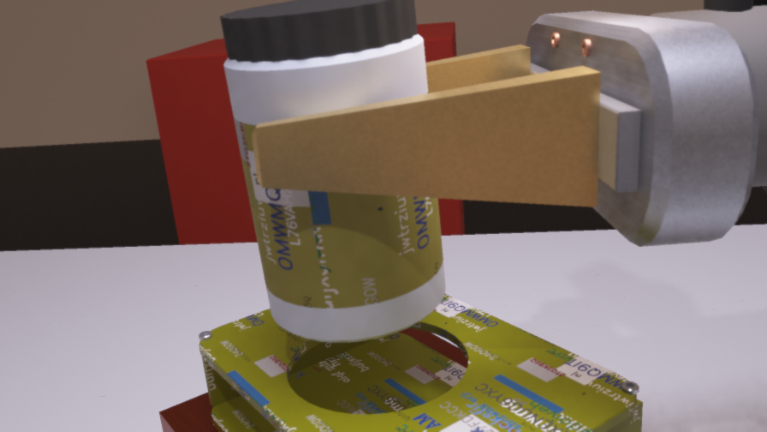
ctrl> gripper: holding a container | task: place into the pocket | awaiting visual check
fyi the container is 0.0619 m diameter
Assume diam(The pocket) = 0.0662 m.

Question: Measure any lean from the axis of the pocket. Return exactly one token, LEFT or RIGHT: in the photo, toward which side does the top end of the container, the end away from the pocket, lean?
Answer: LEFT
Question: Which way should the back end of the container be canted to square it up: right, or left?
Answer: It should be canted right.
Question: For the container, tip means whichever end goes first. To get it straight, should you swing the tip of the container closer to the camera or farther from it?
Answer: closer
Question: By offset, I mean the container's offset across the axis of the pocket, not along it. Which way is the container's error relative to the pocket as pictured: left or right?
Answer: Left
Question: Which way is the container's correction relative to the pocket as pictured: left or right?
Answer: Right
